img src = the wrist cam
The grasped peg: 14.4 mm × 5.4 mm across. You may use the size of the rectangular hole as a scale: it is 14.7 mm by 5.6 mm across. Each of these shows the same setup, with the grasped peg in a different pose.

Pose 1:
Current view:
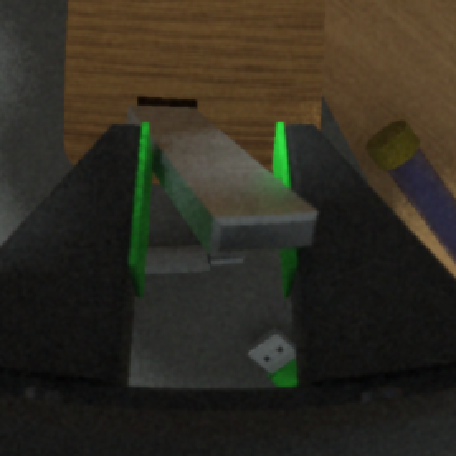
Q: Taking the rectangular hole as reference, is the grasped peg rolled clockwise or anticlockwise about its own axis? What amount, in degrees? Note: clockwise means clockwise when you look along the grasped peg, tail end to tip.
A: 4° clockwise
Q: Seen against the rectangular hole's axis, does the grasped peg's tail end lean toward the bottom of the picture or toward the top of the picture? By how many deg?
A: 5° down
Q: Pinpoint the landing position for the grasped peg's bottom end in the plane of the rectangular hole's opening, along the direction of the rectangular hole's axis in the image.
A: x=166, y=101

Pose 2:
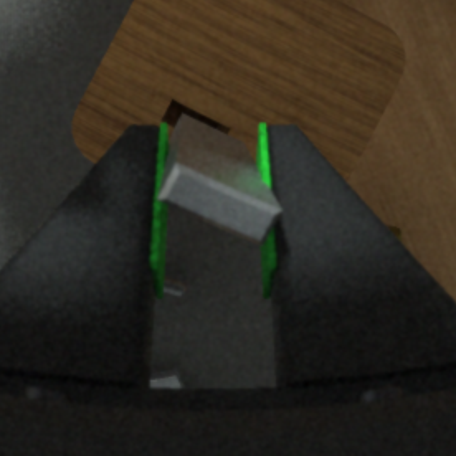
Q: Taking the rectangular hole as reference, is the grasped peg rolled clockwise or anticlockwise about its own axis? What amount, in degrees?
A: 1° anticlockwise
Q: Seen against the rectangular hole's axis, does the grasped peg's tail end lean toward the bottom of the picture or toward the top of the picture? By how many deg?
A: 3° up
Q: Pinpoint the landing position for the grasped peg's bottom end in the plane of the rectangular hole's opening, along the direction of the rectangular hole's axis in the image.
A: x=207, y=131

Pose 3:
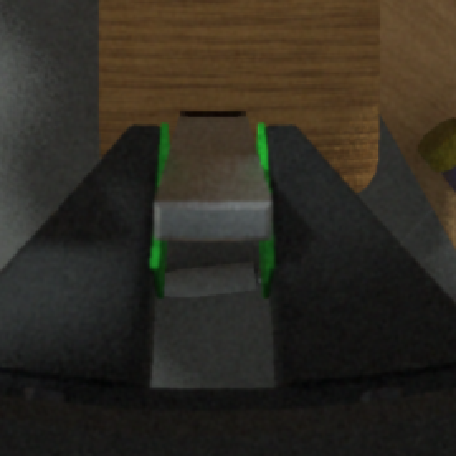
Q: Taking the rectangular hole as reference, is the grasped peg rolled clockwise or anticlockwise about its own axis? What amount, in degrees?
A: 0°
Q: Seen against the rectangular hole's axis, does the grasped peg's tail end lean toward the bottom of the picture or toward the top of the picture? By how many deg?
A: 0°
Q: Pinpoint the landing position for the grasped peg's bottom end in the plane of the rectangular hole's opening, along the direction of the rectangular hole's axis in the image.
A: x=213, y=123
